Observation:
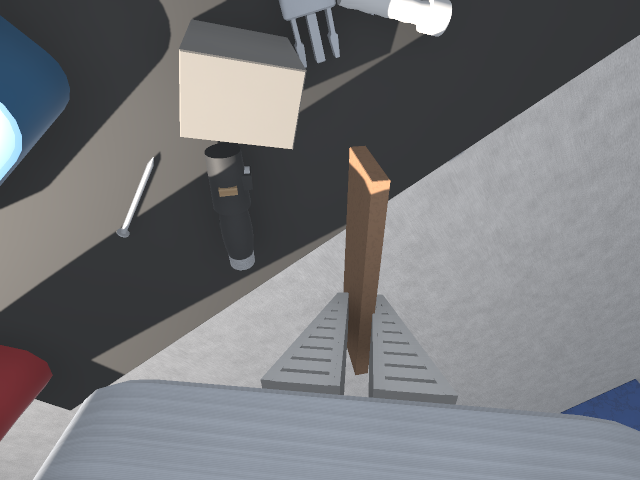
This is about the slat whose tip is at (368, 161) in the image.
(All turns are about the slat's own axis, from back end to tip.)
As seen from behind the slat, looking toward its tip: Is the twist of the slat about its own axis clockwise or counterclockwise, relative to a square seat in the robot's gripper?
clockwise
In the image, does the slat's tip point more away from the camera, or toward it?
toward
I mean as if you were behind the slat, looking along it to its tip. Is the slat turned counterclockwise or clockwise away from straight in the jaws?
clockwise
